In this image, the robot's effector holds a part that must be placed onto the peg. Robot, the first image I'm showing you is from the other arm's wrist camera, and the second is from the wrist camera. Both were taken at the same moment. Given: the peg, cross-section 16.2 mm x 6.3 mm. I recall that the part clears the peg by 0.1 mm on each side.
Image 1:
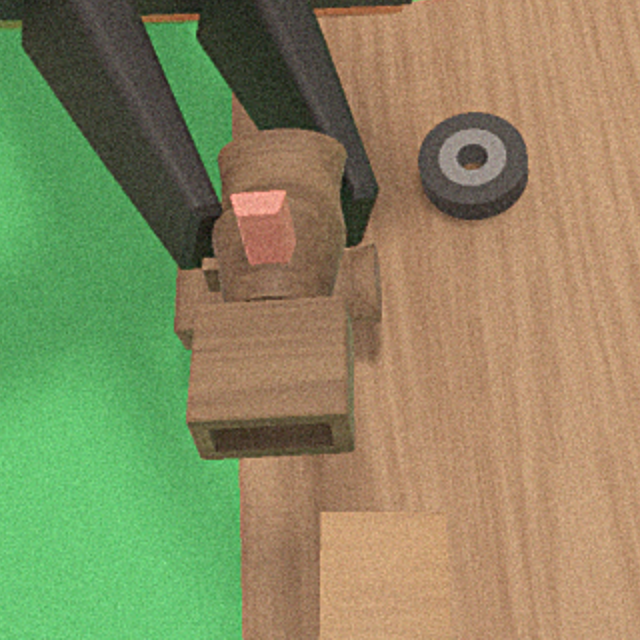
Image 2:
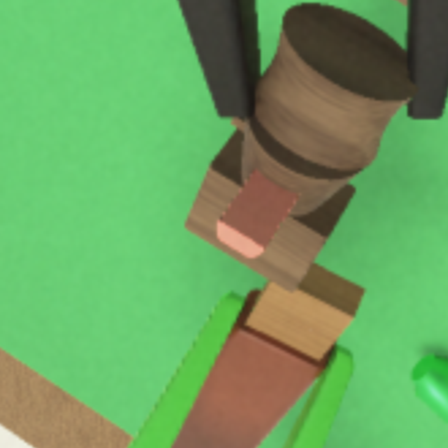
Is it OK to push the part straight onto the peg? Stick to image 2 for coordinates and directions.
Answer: Not yet. Tilt the part's tail end 4.2 degrees toward the bottom of the picture, pivoting on its leading end. Roll it 5.6 degrees anticlockwise, as seen from its tail end. Move the part 15.2 mm to the right and 1.6 mm toward the bottom of the picture. Then push it straight on.

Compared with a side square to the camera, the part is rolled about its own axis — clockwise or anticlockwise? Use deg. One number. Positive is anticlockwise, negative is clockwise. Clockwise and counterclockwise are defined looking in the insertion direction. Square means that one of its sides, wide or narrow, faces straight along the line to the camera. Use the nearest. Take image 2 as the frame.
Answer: -4.5

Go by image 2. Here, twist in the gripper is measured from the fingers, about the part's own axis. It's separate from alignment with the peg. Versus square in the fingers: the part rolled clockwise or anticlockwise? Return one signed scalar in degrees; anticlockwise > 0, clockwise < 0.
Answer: -23.2

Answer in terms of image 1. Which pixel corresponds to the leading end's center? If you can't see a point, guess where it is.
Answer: [271, 437]

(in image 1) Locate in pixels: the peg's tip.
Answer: [382, 520]

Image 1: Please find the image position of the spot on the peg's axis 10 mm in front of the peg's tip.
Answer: [381, 448]

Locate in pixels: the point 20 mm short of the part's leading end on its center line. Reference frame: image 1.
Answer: [276, 313]

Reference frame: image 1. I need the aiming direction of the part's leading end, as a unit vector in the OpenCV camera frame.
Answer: [0.01, 0.77, -0.64]

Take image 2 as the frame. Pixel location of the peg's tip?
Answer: [320, 283]

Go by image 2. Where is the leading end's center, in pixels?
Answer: [253, 236]

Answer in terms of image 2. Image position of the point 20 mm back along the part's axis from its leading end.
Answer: [287, 171]

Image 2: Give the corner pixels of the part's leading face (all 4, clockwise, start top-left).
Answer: [216, 180], [321, 245], [292, 295], [181, 227]

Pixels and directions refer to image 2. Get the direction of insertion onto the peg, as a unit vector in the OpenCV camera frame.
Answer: [-0.34, 0.57, 0.75]

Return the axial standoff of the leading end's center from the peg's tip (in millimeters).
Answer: 10.1 mm

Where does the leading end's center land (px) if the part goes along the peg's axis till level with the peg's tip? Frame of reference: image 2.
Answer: [239, 261]

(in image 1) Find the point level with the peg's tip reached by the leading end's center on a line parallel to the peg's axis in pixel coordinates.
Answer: [269, 510]
